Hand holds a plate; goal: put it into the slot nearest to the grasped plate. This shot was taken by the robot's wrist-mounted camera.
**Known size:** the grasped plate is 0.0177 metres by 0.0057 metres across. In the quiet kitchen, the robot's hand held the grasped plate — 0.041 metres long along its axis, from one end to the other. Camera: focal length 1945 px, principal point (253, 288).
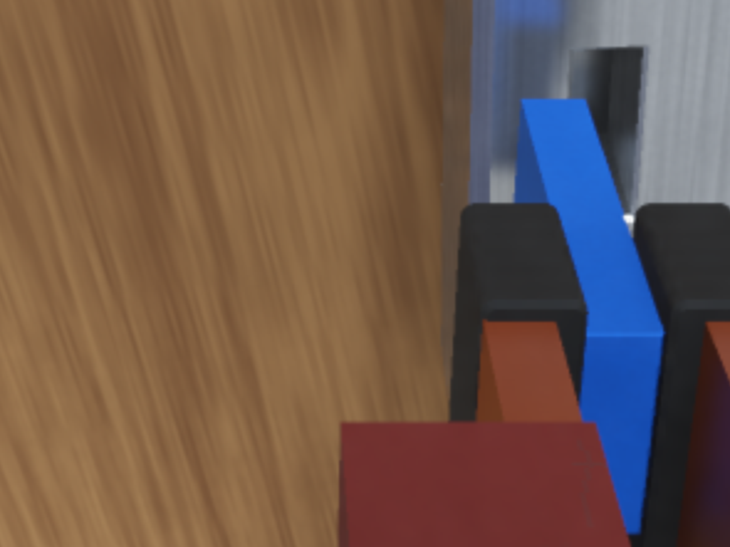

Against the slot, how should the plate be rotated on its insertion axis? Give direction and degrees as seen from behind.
Anticlockwise 3°

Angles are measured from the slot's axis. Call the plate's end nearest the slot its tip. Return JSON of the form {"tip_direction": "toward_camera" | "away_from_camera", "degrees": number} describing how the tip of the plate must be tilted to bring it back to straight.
{"tip_direction": "toward_camera", "degrees": 5}

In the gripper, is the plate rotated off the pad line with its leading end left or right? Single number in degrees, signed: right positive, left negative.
1

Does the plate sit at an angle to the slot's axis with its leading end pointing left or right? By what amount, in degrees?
1° left

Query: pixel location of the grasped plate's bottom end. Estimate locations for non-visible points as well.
(545, 186)

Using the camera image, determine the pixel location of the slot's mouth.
(603, 137)

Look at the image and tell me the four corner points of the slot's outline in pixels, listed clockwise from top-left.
(574, 52), (644, 50), (631, 217), (565, 220)

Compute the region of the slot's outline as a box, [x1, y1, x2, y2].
[565, 50, 644, 220]

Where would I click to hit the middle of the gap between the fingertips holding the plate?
(582, 347)

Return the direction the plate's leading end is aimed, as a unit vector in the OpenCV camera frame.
[0.01, -0.49, 0.87]

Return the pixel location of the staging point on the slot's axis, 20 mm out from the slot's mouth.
(636, 255)

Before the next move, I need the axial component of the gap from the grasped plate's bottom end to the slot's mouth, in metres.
0.0080
